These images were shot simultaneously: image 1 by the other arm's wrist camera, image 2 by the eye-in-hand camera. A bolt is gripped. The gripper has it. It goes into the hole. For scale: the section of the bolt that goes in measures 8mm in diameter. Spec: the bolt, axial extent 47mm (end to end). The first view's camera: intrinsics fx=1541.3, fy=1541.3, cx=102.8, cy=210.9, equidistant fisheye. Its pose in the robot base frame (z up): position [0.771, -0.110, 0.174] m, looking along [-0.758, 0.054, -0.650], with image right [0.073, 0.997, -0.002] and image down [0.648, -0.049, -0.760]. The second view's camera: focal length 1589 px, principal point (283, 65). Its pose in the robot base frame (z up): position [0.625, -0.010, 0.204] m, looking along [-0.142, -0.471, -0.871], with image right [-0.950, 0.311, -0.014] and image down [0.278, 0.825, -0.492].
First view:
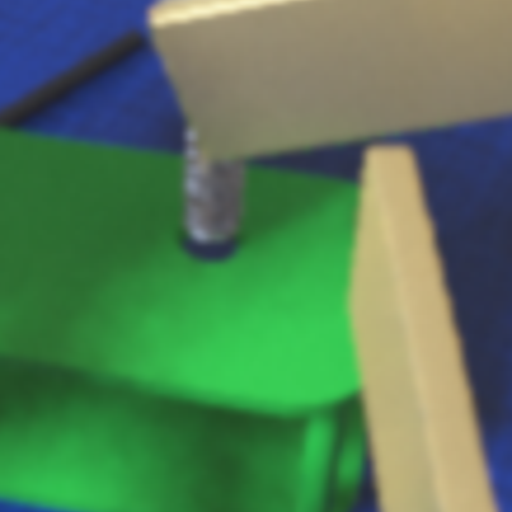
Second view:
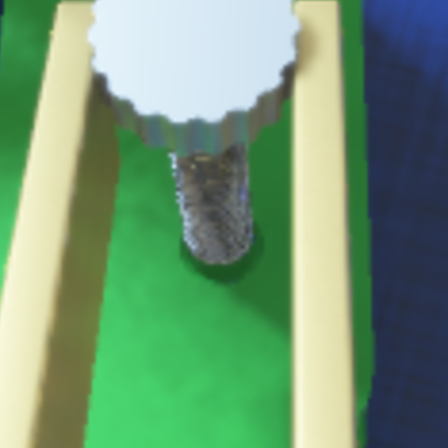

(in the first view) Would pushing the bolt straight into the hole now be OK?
Yes. It's lined up and straight, so slide it straight in.
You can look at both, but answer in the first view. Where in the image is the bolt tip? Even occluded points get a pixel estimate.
(212, 222)
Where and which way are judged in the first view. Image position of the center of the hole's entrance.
(211, 239)
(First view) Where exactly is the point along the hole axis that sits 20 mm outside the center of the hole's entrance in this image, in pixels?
(217, 125)
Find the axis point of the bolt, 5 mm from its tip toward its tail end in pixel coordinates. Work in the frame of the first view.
(213, 194)
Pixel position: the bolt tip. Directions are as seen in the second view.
(219, 234)
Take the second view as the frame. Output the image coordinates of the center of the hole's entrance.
(221, 245)
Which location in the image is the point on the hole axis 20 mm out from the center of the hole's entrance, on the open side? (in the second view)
(212, 172)
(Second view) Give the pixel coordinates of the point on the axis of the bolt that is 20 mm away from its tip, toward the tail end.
(209, 158)
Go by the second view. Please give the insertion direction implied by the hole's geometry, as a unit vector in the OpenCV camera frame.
[0.01, 0.49, 0.87]
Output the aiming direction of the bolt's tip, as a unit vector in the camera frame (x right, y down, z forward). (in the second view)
[0.01, 0.49, 0.87]
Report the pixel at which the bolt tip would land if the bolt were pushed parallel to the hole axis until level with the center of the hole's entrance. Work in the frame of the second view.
(220, 245)
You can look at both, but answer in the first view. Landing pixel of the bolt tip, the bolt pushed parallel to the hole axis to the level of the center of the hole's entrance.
(211, 239)
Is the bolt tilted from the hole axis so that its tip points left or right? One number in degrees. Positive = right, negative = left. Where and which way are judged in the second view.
0
